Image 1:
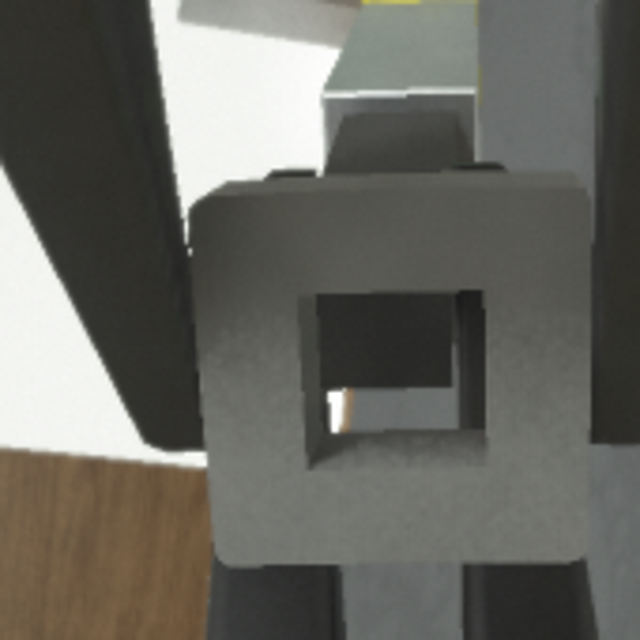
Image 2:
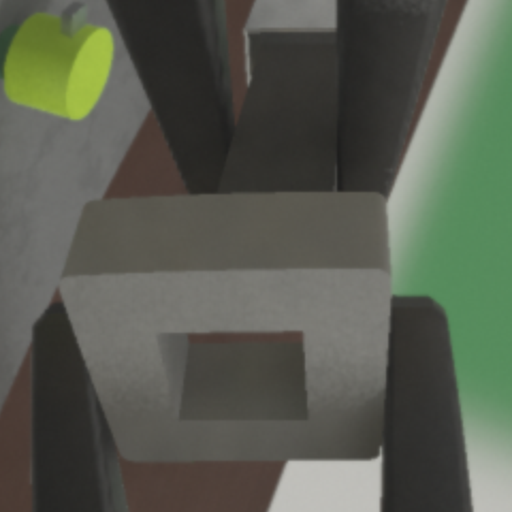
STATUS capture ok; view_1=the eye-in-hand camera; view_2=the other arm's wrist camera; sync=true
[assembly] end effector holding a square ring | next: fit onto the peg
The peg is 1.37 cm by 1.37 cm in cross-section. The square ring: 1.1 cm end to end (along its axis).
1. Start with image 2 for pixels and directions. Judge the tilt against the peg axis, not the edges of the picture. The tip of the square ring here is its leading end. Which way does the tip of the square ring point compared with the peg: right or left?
Left
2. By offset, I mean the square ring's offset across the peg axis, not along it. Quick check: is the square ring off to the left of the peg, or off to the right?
It's off to the left.
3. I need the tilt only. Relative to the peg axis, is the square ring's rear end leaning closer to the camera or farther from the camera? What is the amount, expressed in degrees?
Farther, 8.4 degrees
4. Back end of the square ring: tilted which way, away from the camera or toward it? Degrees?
Away from the camera, 8.4°
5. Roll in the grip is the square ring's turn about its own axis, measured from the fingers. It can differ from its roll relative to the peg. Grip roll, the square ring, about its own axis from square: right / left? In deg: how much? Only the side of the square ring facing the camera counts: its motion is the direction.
0.0 degrees
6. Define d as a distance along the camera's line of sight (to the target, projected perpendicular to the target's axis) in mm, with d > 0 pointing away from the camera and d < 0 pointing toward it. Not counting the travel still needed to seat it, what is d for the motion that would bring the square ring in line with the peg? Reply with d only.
-0.6
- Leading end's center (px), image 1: [403, 349]
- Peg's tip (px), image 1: [374, 320]
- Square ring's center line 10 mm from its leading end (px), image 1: [394, 377]
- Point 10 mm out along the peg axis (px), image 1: [367, 361]
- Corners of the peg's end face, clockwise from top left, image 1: [292, 251], [449, 246], [453, 387], [303, 392]
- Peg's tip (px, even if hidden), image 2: [274, 259]
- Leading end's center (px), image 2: [243, 299]
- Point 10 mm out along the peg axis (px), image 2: [267, 311]
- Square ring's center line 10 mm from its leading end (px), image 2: [236, 369]
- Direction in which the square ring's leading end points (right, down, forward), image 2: [-0.01, -0.83, 0.56]
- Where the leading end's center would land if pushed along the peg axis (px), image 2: [250, 260]
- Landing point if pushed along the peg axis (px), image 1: [406, 318]
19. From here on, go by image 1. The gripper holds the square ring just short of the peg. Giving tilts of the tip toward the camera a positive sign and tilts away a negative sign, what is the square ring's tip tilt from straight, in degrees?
-8.4°
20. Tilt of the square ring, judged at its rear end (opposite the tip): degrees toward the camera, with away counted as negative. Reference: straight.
8.4°
